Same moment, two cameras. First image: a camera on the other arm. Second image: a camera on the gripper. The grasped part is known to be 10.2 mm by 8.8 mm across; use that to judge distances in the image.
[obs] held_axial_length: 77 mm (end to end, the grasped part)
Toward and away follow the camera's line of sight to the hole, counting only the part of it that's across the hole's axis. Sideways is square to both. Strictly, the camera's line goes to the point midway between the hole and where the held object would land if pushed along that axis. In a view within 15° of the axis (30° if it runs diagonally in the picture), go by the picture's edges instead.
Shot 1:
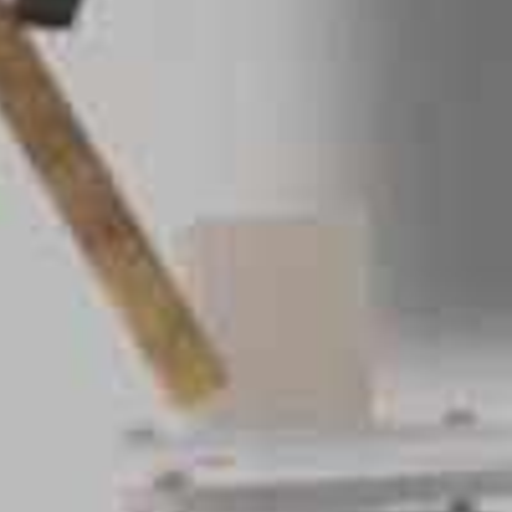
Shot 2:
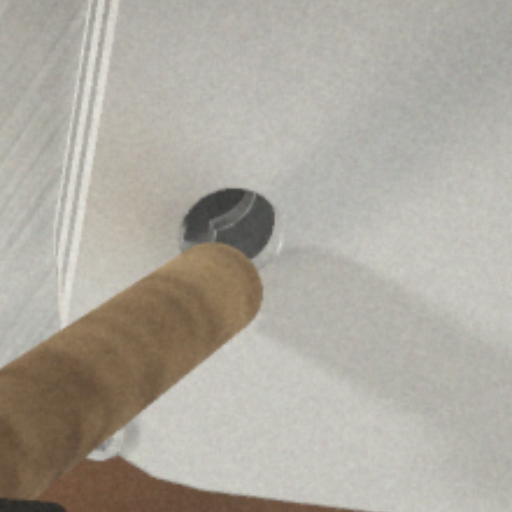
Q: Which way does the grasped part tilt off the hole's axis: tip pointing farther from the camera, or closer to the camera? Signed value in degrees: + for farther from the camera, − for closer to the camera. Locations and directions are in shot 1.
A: 3
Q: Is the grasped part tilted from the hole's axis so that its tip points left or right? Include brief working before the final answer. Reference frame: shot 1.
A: Tip at (203, 395)
50 mm back along its center line: (17, 79)
If it were straight, that would be at (186, 31)
The difference has a component of 170.1 px left
At about 7.3 px/mm, that's 170.1 / 7.3 = 23.3 mm
Its tail end leans asin(23.3 / 50) = 28° that way, so its tip points right
So: Right
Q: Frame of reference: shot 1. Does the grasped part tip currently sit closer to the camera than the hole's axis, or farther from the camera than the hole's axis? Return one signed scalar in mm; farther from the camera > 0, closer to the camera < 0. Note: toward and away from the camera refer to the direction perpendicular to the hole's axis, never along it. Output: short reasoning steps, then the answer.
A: Shot 1: tip at (203, 395), hole at (221, 462)
Shot 2: tip at (214, 289), hole at (230, 235)
Let g be the gap along the axis, d the offset away from shot 1's camera, and s the offset to the right in shot 1
s ≈ -2.0 mm
In shot 1 it looks 9.2 mm out along the axis: 1.0 g + 0.09 d = 9.2
In shot 2 it looks 3.9 mm out along the axis: 0.34 g - 0.75 d + 0.57 s = 3.9
Solving: g = 9.4 mm, d = -2.4 mm
So: -2.4
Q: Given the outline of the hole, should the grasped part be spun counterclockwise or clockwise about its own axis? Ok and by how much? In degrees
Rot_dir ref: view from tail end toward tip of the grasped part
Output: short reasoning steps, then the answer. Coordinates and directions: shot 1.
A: Across its tip, its midline runs from (177, 409) to (230, 380)
Matched to the hole, that would run from (176, 411) to (231, 379)
So it's rolled about 21° clockwise
So: Counterclockwise, 21 deg
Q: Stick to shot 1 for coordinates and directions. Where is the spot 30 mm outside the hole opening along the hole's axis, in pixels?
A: (211, 244)
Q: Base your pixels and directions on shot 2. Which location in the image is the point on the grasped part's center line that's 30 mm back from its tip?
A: (66, 396)
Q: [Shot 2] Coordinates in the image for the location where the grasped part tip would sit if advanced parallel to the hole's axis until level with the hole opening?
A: (202, 255)
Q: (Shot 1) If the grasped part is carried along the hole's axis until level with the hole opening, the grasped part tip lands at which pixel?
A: (207, 464)
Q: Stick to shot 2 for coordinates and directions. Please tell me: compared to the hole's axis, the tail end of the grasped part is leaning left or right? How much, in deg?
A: Left, 24 deg
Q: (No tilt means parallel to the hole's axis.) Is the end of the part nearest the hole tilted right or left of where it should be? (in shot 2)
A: right
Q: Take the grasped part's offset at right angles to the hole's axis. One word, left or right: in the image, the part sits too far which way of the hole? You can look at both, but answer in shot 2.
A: left
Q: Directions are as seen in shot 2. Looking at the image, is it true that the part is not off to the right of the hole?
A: Yes
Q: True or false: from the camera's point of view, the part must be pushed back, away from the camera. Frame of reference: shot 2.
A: False
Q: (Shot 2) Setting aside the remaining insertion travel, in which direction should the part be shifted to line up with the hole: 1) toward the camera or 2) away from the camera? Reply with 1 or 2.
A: 1
